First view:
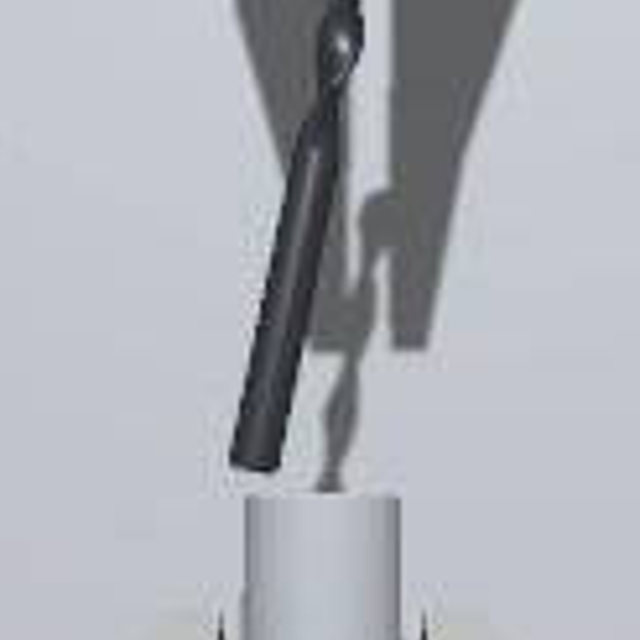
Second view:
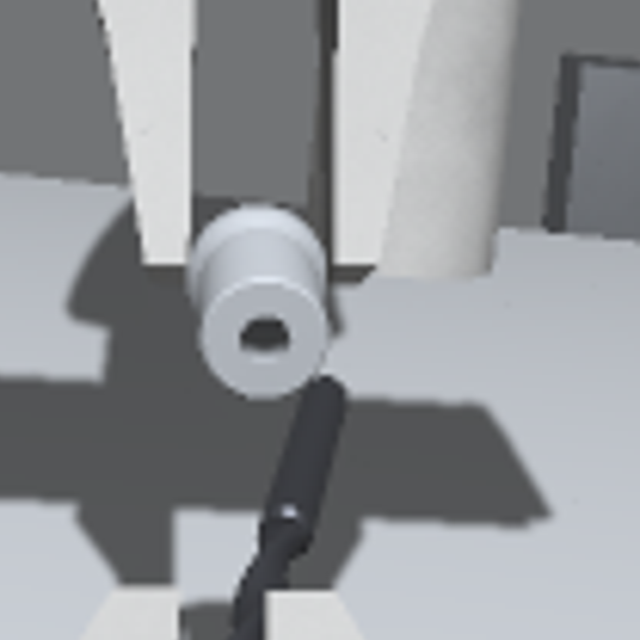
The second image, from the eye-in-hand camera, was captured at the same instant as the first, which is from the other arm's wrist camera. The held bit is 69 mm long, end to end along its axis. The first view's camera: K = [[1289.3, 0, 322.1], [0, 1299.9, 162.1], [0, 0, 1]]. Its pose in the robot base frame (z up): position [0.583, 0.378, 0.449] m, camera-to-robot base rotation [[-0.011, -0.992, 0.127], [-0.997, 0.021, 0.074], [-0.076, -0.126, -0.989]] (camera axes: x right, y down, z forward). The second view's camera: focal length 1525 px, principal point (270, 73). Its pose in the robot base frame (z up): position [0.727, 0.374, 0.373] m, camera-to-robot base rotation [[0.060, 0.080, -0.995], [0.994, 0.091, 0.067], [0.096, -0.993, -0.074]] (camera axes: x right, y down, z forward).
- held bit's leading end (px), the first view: (252, 471)
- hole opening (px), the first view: (322, 493)
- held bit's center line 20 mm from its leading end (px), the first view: (295, 260)
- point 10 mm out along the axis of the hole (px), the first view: (321, 378)
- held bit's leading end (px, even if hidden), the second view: (326, 395)
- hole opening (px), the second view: (265, 340)
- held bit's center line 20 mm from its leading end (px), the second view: (301, 479)
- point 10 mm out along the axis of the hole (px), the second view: (269, 377)
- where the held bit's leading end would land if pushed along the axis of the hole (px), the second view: (324, 388)
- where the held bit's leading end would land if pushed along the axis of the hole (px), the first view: (251, 493)

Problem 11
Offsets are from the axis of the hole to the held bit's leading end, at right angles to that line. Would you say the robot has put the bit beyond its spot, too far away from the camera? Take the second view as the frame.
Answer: Yes

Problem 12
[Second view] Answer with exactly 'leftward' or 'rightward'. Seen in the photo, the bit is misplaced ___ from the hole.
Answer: rightward

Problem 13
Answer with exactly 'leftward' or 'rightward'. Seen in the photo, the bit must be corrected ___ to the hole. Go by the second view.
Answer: leftward

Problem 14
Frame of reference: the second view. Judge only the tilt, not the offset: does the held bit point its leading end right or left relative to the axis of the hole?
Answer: right

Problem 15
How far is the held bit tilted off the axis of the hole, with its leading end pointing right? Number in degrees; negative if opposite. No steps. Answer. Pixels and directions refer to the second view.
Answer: 11

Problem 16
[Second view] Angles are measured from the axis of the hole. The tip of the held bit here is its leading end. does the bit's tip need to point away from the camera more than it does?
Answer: no
